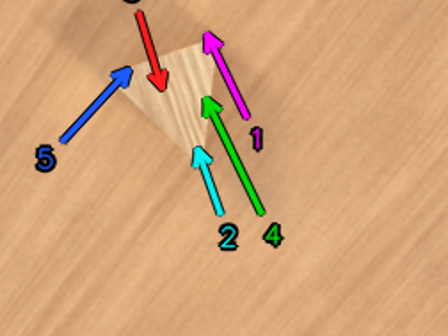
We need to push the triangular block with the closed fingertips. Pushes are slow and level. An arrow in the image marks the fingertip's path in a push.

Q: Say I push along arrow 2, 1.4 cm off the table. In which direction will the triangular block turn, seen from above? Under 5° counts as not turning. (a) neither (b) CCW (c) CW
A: a
